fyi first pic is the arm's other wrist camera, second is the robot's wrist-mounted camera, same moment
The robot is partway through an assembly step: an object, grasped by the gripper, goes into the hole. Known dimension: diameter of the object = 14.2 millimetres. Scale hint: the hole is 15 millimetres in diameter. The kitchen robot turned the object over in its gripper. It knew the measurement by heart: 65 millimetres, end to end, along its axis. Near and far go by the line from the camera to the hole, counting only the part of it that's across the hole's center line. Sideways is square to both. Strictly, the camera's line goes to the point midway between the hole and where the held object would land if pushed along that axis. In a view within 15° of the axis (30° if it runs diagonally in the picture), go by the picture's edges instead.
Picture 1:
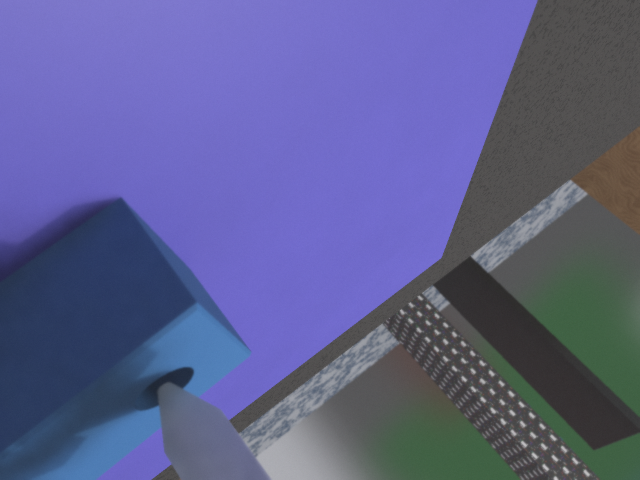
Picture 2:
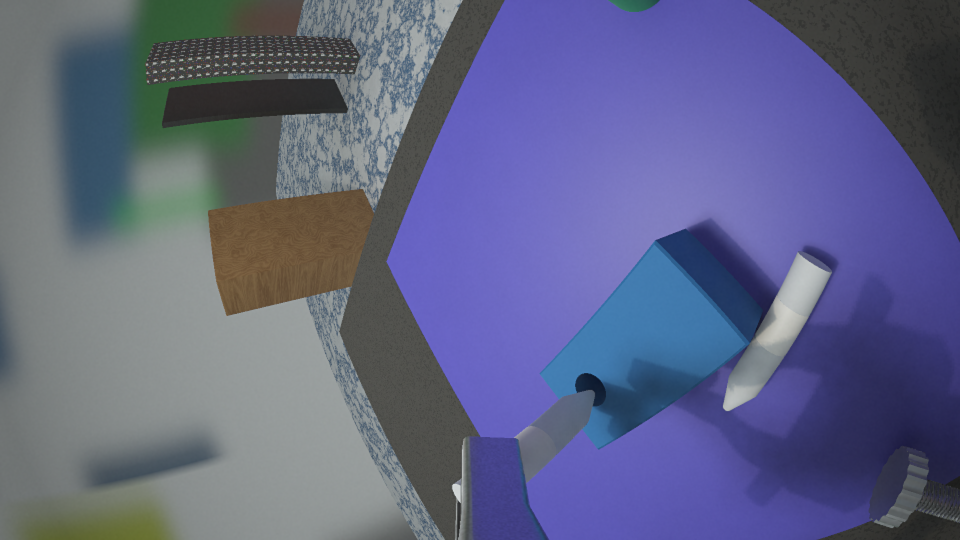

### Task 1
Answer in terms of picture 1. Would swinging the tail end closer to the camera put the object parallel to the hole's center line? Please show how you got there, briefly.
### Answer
If it were straight, the object would be seen about 69° from end-on
It's seen about 63° from end-on
Its tail end leans 69 - 63 = 6° closer to the camera, so its tip points farther from the camera
=> No
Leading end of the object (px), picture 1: [164, 388]
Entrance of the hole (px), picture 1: [165, 388]
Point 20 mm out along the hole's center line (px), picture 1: [211, 463]
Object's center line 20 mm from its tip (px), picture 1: [212, 459]
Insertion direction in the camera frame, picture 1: [-0.61, -0.68, 0.40]
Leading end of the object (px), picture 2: [591, 393]
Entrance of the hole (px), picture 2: [590, 390]
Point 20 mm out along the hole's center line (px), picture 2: [558, 413]
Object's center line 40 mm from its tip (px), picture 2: [525, 455]
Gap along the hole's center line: 0.3 mm
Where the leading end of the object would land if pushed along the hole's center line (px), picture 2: [591, 393]
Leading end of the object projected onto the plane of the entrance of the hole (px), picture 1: [164, 386]
